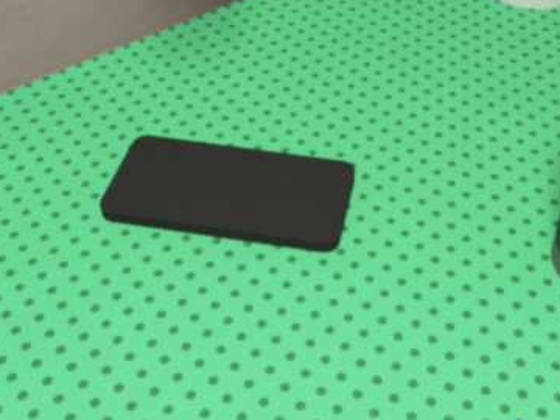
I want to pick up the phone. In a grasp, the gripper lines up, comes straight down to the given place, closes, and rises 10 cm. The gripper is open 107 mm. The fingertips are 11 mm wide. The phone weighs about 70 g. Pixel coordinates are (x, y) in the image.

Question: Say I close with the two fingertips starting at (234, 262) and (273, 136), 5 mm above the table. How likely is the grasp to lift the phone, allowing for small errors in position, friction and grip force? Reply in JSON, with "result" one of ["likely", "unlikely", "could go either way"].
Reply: {"result": "likely"}
